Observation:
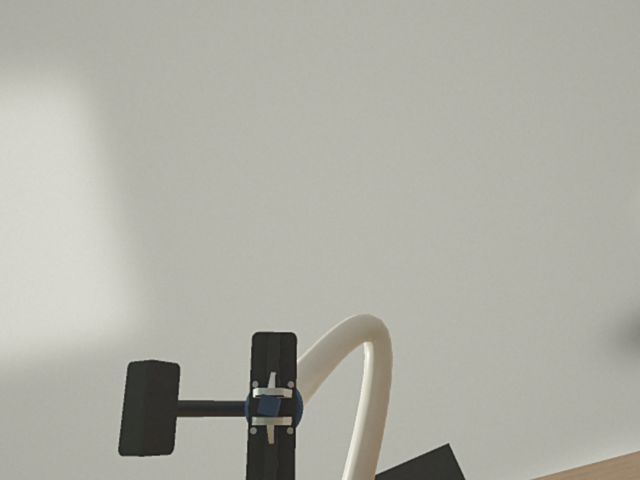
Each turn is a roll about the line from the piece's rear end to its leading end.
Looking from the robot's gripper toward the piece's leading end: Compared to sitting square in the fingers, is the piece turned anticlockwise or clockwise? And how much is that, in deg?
anticlockwise, 12.6°
